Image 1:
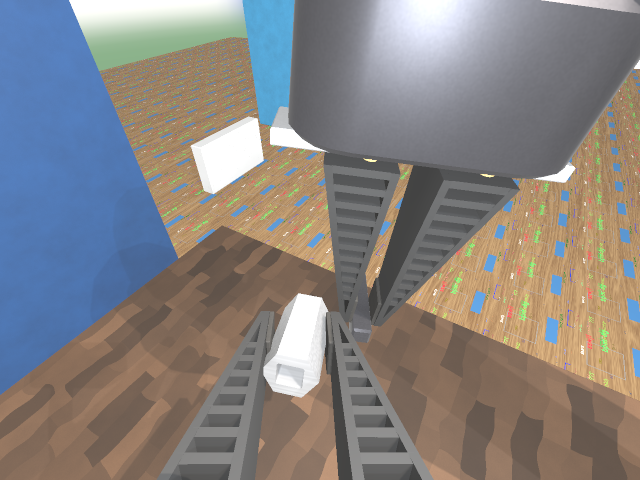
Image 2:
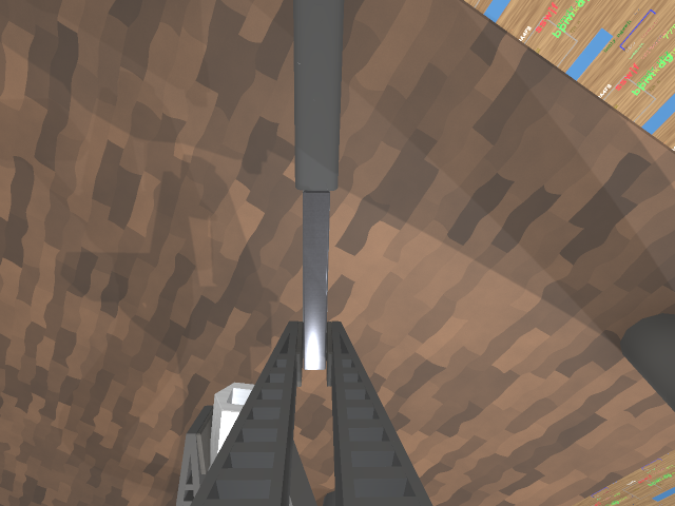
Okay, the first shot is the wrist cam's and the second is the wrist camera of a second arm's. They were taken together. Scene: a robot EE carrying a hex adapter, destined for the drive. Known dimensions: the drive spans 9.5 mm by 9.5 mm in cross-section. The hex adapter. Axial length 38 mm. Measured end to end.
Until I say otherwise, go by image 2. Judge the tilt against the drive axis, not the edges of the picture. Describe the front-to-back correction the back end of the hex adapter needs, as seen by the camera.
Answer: Leaning away from the camera
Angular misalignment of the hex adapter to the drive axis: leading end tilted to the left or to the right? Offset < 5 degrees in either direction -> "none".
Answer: right
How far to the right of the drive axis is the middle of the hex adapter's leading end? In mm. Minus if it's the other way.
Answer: -29.5
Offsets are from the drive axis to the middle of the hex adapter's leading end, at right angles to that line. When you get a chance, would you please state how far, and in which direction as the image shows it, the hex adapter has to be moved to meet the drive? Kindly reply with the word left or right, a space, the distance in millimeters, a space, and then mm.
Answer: right 29.5 mm
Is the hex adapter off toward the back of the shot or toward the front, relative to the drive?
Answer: Toward the front
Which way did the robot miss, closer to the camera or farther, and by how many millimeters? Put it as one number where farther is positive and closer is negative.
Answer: -12.6 mm
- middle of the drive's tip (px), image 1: [360, 337]
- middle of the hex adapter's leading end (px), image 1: [307, 311]
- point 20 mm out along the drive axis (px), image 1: [363, 374]
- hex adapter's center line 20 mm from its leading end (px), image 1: [299, 341]
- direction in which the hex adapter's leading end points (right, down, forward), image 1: [0.16, -0.40, 0.90]
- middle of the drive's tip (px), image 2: [314, 364]
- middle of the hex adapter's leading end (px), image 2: [242, 396]
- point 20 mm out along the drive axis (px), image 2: [314, 400]
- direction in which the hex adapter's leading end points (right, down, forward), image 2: [0.14, -0.97, -0.18]
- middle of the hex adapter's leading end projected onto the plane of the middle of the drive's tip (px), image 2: [241, 391]
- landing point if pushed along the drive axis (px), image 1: [308, 307]
